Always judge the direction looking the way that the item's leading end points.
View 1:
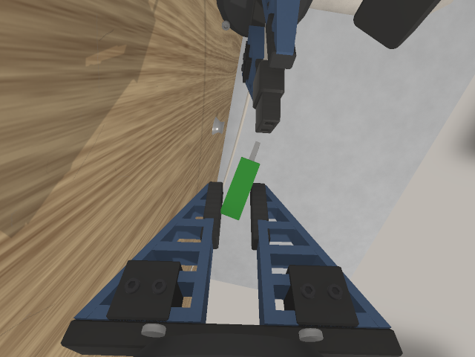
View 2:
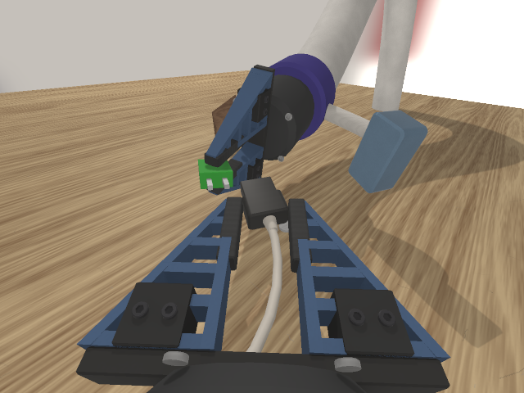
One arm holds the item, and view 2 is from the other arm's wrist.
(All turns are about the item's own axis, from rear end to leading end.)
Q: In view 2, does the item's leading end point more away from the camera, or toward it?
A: toward
